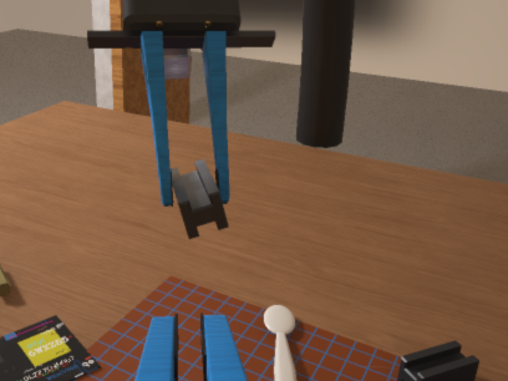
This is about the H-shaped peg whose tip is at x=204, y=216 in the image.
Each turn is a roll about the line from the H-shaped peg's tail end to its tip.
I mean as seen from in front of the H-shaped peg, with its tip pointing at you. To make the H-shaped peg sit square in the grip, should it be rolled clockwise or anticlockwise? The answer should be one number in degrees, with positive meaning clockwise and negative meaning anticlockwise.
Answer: 15

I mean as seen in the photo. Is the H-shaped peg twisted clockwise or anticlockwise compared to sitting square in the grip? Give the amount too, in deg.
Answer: Anticlockwise, 15 degrees

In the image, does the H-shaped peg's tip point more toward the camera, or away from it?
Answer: Toward

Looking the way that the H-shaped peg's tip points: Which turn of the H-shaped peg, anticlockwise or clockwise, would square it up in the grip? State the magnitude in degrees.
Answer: Anticlockwise, 15 degrees
